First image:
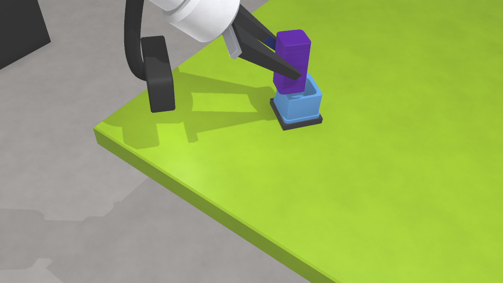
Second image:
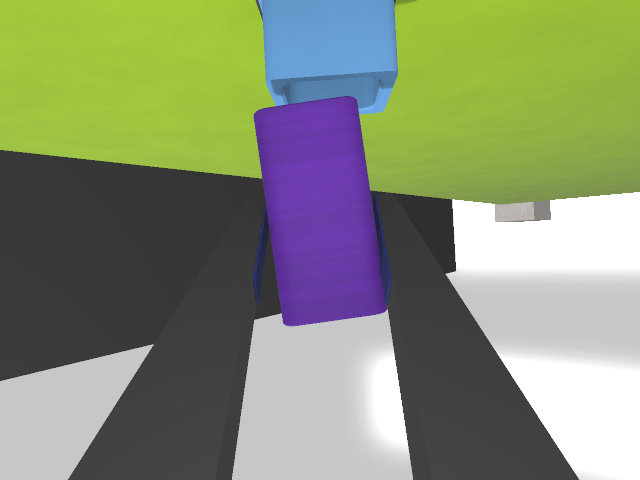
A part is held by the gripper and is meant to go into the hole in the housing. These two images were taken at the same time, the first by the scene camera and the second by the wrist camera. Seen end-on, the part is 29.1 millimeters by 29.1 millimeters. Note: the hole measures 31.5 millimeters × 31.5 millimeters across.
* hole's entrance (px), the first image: (299, 86)
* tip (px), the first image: (288, 85)
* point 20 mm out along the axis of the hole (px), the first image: (302, 72)
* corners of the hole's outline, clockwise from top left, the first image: (281, 79), (307, 75), (318, 93), (291, 97)
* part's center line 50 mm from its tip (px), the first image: (292, 45)
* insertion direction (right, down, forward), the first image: [-0.05, 0.68, 0.73]
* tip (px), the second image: (305, 117)
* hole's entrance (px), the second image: (331, 98)
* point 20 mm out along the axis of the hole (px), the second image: (334, 156)
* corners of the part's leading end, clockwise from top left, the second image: (252, 109), (356, 94), (348, 123), (265, 135)
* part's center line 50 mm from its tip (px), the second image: (329, 281)
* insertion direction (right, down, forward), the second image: [-0.05, -1.00, 0.01]
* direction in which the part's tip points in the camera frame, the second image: [-0.14, -0.99, 0.01]
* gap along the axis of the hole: 11.4 mm
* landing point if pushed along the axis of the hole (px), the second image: (304, 80)
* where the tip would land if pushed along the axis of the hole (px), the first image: (287, 93)

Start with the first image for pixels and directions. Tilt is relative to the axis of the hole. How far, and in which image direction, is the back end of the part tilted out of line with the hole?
2° to the left

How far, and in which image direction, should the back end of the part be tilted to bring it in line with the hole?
2° to the right

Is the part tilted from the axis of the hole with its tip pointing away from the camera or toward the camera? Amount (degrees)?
toward, 5°

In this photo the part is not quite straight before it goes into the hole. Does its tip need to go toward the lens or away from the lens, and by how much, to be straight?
Away from the lens, 5°

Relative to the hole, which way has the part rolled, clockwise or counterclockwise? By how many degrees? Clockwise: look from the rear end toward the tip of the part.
clockwise, 3°

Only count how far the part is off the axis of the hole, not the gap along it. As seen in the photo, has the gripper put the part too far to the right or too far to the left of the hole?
It has put it too far to the left.

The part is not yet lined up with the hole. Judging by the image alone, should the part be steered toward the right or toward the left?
Toward the right

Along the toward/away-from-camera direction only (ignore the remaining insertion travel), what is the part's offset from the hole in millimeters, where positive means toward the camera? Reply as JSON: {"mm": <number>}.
{"mm": 15.5}
